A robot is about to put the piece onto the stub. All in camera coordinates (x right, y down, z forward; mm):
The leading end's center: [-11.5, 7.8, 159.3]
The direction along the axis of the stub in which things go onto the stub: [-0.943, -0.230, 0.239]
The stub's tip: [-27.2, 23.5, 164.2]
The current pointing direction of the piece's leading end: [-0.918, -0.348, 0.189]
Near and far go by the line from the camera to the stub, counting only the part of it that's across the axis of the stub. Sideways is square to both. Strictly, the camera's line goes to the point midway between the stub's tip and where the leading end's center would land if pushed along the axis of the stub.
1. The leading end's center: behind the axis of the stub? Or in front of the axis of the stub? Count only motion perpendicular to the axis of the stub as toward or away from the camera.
In front
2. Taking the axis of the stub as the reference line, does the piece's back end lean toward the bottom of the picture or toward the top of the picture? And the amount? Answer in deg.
Down, 6 degrees
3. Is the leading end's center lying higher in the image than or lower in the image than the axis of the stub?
Higher
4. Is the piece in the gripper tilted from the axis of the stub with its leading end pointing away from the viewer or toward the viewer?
Toward
